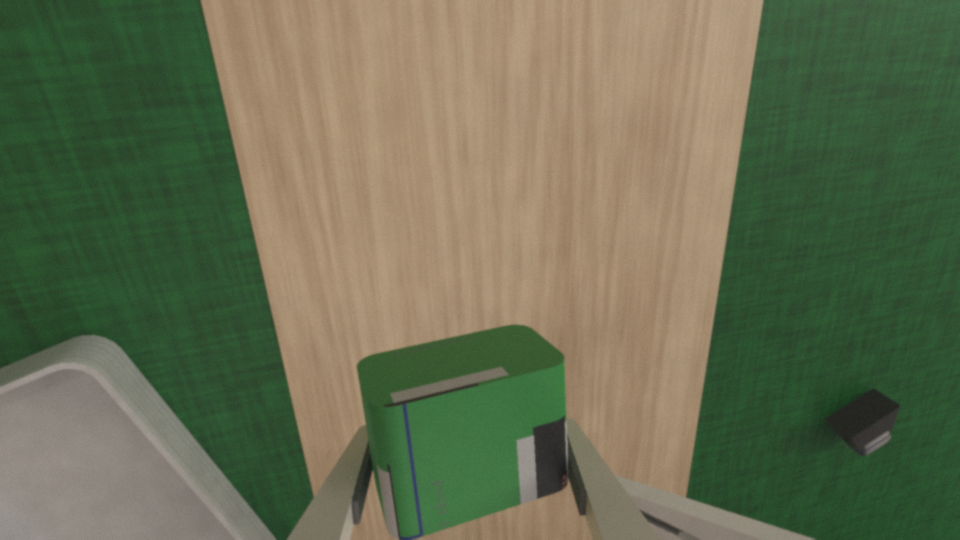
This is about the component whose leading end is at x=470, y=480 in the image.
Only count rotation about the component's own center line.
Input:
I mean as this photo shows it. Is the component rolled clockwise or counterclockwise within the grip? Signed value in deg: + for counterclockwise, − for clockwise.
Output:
18
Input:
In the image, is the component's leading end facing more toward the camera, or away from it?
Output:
Away
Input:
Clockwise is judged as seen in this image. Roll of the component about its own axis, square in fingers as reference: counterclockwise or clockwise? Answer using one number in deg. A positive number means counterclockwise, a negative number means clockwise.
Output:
18
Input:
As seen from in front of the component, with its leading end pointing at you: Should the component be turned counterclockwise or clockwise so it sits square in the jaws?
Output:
Counterclockwise
